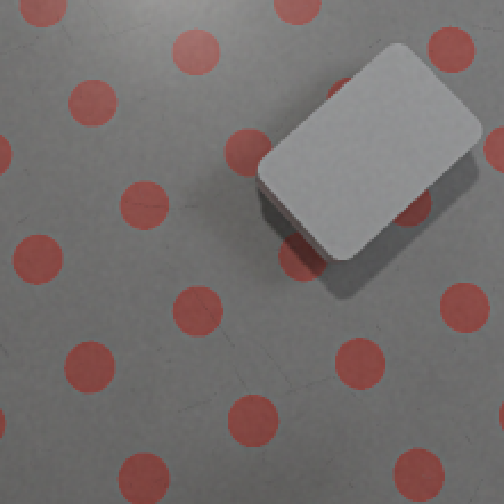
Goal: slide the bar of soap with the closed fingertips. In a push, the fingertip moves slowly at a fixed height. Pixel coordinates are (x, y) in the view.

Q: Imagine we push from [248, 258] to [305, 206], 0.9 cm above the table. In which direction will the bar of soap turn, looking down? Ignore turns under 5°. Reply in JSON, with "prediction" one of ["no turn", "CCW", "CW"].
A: {"prediction": "no turn"}
